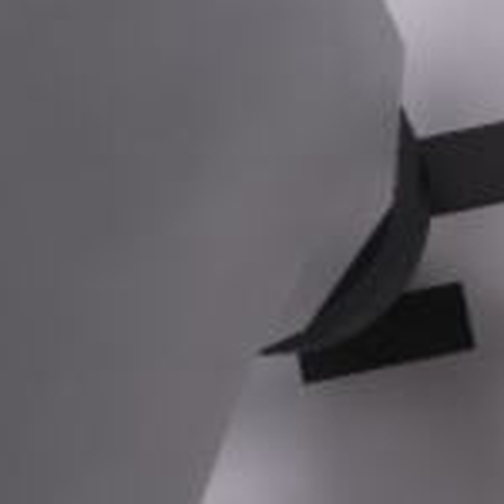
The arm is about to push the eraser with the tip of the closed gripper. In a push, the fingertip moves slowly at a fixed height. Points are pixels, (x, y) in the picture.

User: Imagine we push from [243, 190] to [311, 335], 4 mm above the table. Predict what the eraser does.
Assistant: It slides, and turns counterclockwise by about 25° (seen from above).

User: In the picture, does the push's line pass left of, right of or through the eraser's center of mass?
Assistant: Left of it

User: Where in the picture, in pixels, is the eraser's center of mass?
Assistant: [384, 333]

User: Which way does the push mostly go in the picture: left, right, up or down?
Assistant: down
